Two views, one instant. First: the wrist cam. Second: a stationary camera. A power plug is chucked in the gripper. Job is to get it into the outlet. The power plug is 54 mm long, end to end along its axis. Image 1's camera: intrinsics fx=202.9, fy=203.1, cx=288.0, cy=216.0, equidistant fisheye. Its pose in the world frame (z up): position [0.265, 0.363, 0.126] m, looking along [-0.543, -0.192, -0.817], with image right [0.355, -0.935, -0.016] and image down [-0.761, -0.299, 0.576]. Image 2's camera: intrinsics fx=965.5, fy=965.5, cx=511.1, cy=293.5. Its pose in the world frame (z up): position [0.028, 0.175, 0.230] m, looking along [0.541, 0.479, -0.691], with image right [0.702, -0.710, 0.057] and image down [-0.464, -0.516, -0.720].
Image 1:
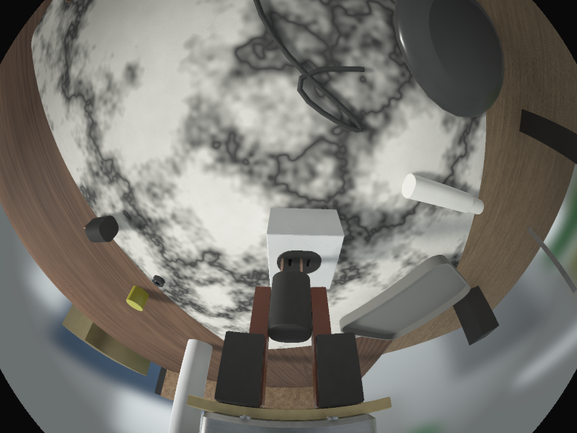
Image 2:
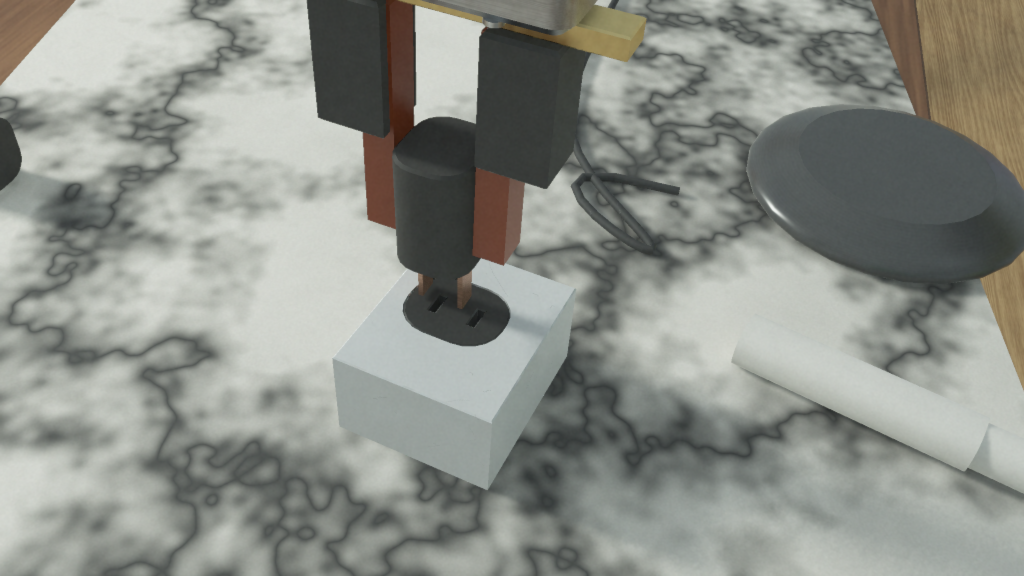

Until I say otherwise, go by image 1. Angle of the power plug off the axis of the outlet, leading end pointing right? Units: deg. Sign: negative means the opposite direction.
1
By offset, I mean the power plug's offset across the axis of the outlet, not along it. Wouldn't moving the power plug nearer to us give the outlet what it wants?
No
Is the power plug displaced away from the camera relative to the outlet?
No
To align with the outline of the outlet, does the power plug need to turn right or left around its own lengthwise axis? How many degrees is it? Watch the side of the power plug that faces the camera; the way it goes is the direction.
1 degree right
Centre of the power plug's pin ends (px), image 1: (291,261)
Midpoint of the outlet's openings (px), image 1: (299,263)
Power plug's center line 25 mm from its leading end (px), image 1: (291,291)
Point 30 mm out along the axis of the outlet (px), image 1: (300,299)
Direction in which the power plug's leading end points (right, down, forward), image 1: [0.03, -0.58, 0.82]
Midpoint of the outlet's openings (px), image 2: (456,310)
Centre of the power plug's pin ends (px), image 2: (445,296)
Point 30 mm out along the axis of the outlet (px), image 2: (458,231)
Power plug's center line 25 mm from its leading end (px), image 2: (444,230)
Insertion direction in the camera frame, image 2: [-0.06, 0.72, 0.69]
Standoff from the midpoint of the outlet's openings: 1.0 mm
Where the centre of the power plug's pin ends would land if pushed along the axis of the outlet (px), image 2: (445,298)
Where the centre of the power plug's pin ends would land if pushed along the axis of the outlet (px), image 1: (291,260)
